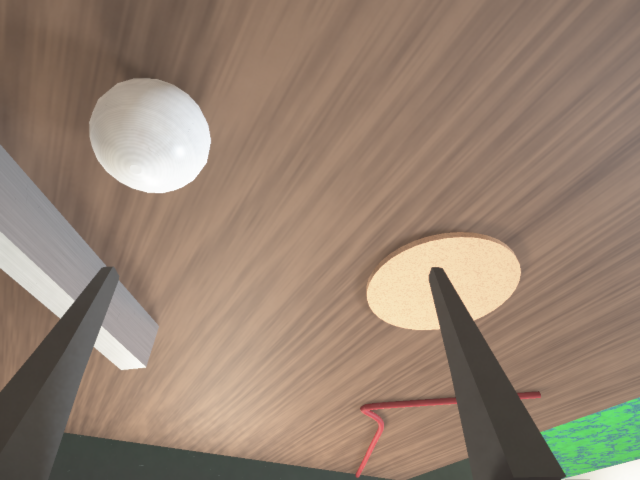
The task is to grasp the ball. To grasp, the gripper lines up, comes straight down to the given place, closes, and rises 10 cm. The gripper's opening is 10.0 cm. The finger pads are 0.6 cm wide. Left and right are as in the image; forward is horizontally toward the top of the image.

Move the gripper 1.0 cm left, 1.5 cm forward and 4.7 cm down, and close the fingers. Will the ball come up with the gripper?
No

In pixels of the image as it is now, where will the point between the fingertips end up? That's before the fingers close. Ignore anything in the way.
(254, 150)
